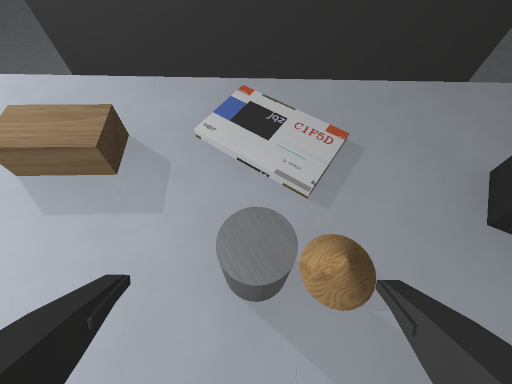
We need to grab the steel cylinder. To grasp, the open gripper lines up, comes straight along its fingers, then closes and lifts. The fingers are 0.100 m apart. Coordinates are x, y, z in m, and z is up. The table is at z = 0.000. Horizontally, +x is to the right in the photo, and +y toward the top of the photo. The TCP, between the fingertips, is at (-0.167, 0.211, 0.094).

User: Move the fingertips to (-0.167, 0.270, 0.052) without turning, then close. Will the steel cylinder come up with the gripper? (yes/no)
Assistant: no
